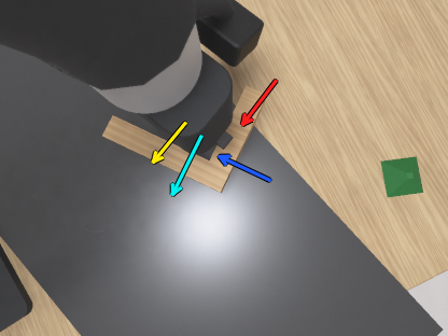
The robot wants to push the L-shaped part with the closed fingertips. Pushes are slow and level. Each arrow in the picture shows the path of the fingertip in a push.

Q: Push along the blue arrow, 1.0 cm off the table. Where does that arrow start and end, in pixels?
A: From (269, 180) to (219, 156)

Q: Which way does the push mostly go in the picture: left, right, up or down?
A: left

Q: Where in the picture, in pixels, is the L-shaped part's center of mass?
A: (196, 145)

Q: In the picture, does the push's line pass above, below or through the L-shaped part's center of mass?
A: Through it

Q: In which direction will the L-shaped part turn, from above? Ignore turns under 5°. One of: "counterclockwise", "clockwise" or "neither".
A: neither
